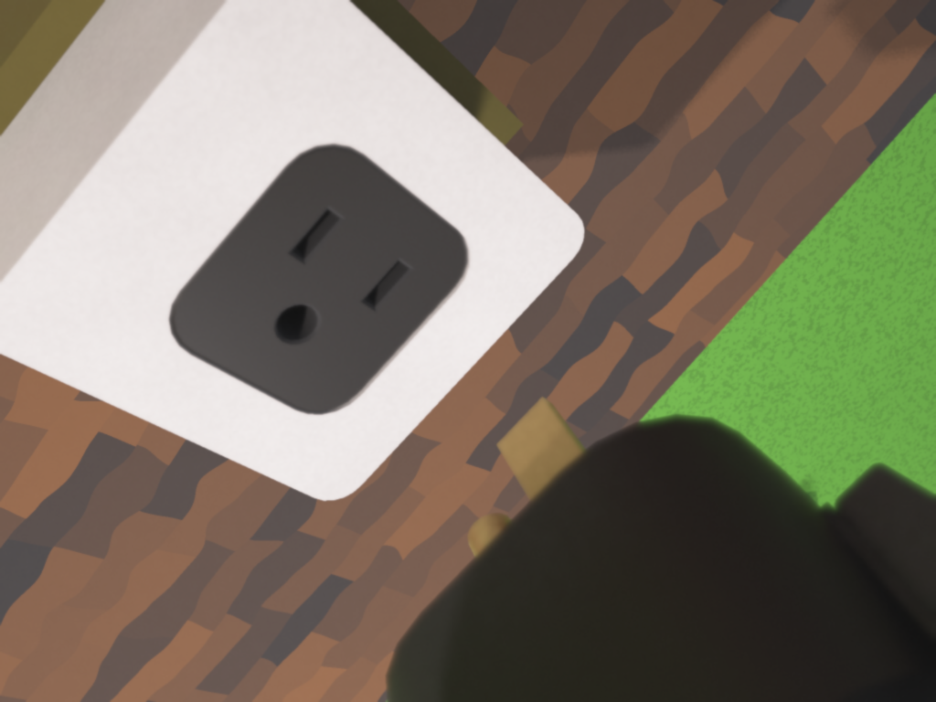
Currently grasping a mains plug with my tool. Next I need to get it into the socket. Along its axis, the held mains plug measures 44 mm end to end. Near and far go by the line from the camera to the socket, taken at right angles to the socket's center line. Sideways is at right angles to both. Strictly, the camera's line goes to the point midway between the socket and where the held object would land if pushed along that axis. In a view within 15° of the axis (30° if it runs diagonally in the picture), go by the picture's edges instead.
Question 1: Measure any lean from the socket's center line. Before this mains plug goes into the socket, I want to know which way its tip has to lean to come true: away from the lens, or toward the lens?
Toward the lens

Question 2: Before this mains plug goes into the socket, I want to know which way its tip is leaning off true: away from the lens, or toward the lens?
Away from the lens

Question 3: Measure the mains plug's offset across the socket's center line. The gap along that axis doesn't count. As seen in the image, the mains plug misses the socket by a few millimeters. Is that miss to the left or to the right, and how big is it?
To the right, 7.5 mm

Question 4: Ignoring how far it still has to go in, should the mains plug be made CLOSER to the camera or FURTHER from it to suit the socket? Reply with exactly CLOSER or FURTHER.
CLOSER

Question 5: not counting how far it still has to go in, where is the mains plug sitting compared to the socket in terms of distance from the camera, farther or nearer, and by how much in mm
farther, 3.8 mm

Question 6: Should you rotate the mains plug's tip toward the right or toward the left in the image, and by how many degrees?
Toward the left, 2°

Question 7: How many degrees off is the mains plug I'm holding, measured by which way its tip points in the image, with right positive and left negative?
2°
